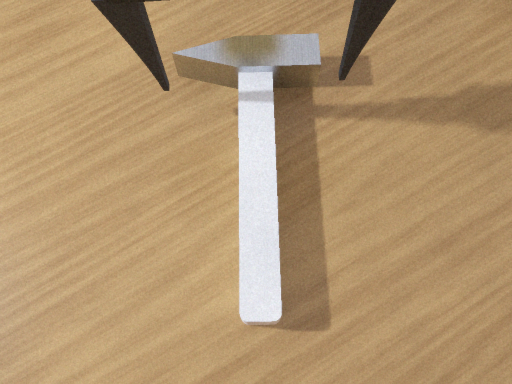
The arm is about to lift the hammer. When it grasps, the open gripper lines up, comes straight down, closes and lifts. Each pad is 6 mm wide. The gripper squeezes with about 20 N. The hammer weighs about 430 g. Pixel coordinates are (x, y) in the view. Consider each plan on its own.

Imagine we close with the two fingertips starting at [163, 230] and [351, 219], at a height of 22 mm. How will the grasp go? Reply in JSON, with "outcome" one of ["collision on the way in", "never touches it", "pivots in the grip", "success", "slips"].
{"outcome": "never touches it"}

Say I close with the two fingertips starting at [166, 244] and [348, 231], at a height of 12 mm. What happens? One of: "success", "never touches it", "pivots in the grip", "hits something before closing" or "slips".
pivots in the grip

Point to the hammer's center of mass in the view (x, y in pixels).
[260, 73]

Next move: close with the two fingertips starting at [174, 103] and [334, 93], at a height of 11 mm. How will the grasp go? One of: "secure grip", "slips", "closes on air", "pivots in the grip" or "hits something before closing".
secure grip

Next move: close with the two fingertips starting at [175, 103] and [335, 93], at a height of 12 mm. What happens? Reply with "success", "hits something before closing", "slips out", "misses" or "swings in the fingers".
success

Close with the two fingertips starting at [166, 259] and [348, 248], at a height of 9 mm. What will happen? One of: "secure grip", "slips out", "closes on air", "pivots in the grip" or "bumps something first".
pivots in the grip
